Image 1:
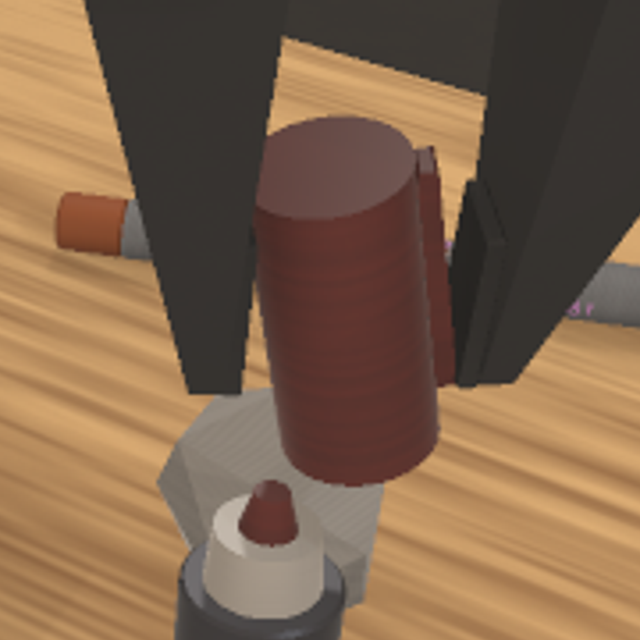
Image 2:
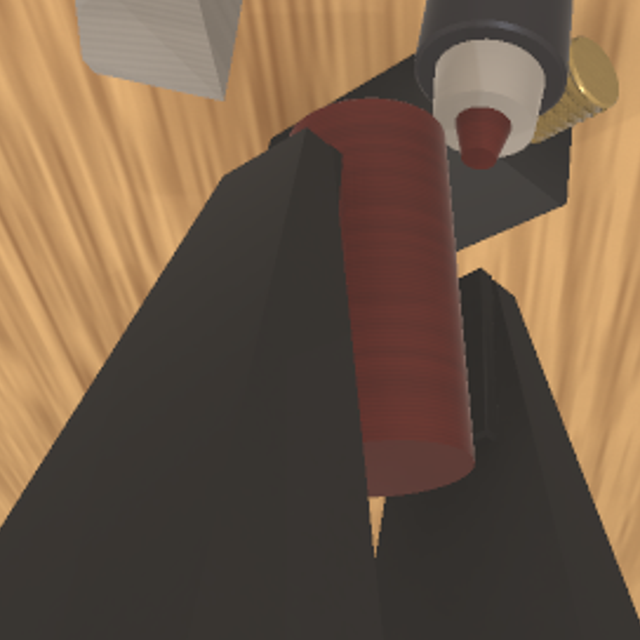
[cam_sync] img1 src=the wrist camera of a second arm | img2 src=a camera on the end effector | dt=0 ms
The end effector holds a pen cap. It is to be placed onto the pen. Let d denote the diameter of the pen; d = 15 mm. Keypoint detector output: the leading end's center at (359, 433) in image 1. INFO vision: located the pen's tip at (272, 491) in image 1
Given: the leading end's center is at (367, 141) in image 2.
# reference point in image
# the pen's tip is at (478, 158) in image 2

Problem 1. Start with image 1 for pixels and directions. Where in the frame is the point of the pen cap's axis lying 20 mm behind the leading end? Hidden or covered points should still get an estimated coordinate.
(344, 308)
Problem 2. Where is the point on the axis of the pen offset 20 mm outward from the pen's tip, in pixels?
(287, 354)
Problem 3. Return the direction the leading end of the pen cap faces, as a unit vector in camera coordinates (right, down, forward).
[0.22, 0.74, 0.63]
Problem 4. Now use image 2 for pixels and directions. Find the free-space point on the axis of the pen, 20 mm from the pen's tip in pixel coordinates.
(460, 293)
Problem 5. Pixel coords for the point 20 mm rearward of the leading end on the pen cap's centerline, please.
(373, 288)
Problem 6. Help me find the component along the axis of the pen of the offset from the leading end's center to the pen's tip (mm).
2.4 mm
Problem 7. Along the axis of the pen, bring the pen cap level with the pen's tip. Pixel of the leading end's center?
(370, 126)
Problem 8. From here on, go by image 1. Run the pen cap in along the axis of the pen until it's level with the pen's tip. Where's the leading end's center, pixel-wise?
(357, 449)
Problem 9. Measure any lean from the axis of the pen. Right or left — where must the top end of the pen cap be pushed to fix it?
It must be pushed to the right.
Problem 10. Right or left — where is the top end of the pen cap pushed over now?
It is pushed over to the left.
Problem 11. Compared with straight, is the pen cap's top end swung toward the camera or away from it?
The top end is swung toward the camera.
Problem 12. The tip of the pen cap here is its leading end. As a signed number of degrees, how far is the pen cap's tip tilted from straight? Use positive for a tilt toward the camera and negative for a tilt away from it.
-8°
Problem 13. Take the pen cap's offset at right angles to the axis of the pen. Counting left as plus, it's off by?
-9.6 mm
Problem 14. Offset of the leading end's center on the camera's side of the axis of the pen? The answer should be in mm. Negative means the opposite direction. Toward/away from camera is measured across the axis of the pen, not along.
-10.9
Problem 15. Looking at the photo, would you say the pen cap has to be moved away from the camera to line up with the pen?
No
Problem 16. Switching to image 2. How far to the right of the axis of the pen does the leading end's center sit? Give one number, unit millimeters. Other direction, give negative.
-14.2
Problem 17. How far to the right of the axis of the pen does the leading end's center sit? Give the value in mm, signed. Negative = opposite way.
-14.2
